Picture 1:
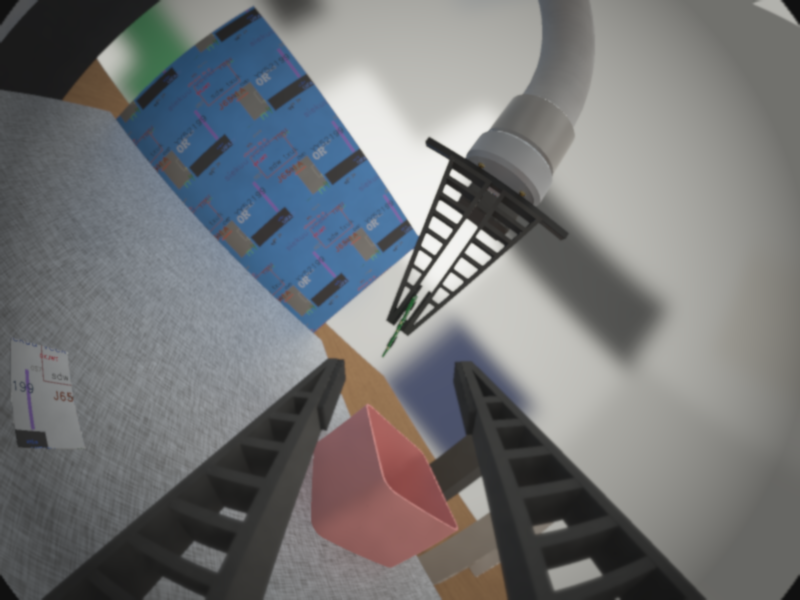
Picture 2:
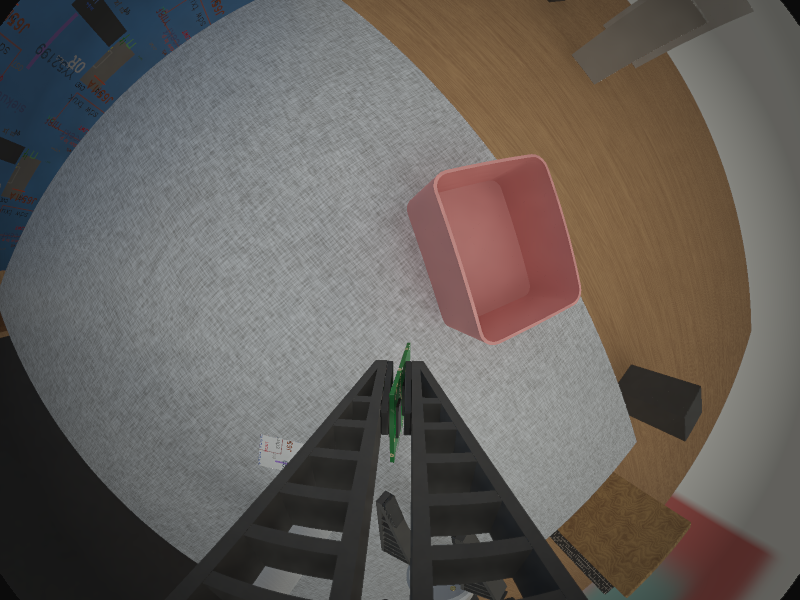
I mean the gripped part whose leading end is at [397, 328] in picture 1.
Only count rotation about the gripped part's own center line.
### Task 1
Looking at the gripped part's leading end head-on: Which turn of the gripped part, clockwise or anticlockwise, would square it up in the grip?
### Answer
Clockwise

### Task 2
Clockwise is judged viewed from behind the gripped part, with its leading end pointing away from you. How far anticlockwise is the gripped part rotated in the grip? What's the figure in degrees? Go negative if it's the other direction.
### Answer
-7.2

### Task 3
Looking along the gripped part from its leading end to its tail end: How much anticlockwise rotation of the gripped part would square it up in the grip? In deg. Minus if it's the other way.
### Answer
-7.2

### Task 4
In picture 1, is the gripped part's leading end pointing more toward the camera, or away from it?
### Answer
Toward

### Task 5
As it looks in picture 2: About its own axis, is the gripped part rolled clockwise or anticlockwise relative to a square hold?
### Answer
Clockwise
